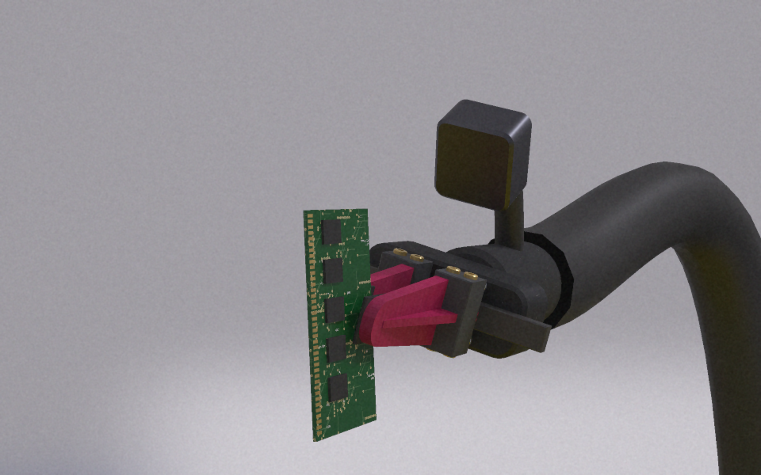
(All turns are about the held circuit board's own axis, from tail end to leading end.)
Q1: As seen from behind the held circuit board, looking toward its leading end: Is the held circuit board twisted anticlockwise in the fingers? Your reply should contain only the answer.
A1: No
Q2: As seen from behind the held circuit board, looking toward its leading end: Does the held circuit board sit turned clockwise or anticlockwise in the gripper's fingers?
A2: Clockwise
